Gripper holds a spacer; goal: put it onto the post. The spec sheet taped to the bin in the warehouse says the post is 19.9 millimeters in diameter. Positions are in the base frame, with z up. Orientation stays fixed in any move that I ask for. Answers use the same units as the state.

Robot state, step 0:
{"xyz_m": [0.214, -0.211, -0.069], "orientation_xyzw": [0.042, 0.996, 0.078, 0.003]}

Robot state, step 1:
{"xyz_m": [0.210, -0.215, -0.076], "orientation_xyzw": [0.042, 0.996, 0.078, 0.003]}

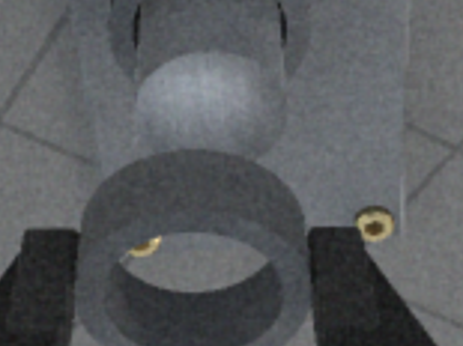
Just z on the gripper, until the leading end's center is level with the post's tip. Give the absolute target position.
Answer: [0.210, -0.215, -0.087]
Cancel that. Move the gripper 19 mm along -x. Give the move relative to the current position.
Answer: [-0.019, 0.000, 0.000]
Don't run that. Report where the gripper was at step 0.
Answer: [0.214, -0.211, -0.069]
